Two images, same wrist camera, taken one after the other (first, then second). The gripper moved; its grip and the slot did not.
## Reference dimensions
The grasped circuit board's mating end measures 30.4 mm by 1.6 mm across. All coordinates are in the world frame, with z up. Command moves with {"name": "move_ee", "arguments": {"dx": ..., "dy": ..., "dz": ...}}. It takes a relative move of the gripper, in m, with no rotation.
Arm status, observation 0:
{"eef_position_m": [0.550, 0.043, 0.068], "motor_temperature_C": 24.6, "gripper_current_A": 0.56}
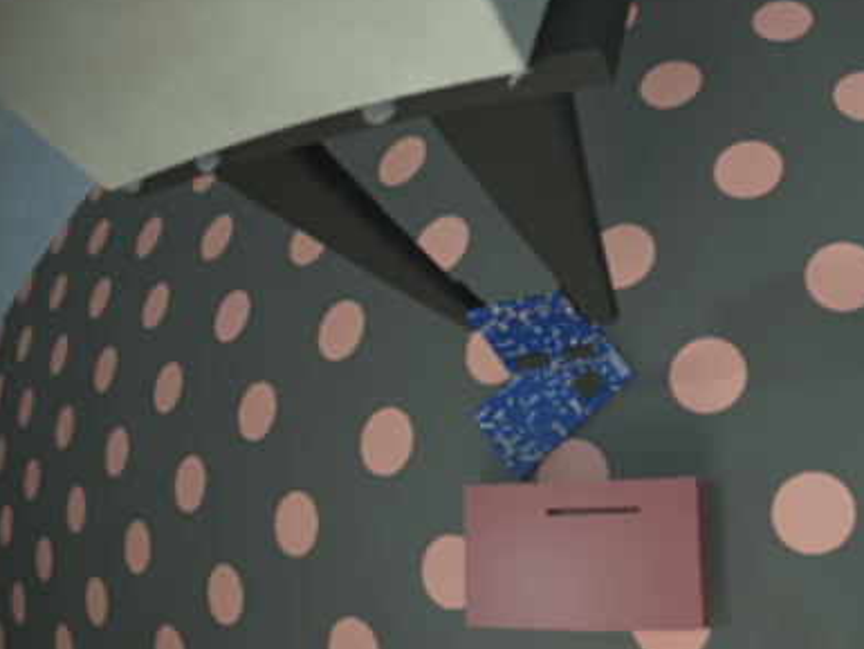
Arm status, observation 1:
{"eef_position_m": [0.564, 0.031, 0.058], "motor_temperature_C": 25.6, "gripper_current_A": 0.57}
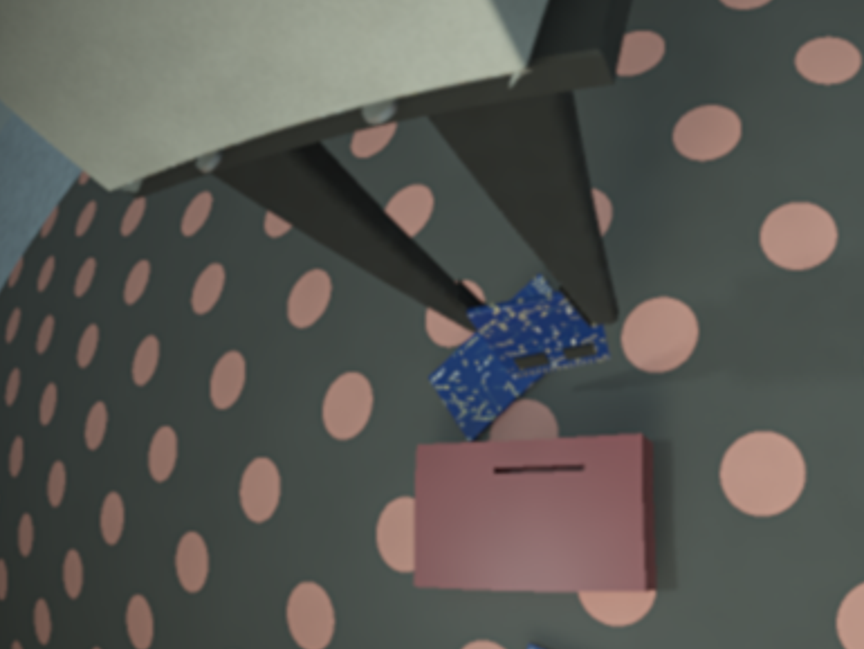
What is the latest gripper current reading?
0.57 A
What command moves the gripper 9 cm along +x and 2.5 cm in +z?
{"name": "move_ee", "arguments": {"dx": 0.090, "dy": 0.000, "dz": 0.025}}
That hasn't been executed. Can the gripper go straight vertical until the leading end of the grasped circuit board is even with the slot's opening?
{"name": "move_ee", "arguments": {"dx": 0.000, "dy": 0.000, "dz": -0.006}}
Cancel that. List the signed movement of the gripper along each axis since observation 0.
[0.014, -0.012, -0.010]
